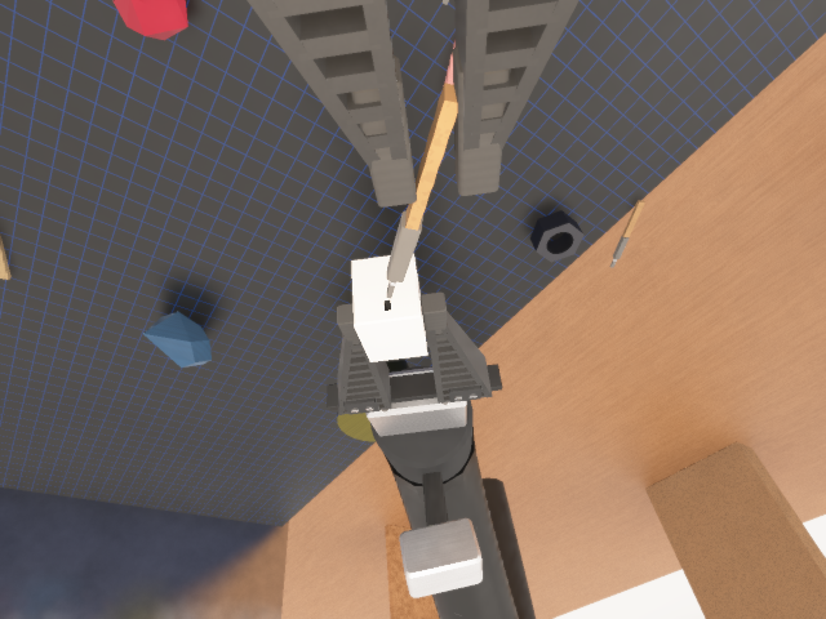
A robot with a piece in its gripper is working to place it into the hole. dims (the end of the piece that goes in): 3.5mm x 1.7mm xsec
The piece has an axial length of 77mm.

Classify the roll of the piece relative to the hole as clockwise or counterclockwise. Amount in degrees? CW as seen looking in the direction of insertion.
Can't tell exactly from this view: probably between 17 degrees clockwise and 18 degrees counterclockwise. I'd look again from closer, or from another side.
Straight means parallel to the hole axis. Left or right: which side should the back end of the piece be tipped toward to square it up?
Left
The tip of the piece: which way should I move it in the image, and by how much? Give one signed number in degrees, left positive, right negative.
-17°
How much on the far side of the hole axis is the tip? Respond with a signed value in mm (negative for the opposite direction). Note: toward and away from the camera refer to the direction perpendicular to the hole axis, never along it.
-1.6
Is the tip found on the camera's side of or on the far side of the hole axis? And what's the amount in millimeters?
camera's side, 1.6 mm
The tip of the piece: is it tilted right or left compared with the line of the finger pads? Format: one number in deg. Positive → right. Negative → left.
-17
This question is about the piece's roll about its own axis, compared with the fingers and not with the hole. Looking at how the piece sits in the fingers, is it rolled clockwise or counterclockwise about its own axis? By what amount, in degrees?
Hard to tell from this view: somewhere between 35 degrees clockwise and 0 degrees. I'd look again from closer, or from another side.
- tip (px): (389, 293)
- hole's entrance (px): (387, 305)
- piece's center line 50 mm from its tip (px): (422, 187)
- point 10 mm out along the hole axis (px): (383, 291)
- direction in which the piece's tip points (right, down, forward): [-0.20, 0.50, 0.84]
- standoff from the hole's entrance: 9.9 mm
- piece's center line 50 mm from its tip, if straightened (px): (360, 190)
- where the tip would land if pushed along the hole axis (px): (393, 307)
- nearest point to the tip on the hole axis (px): (383, 291)
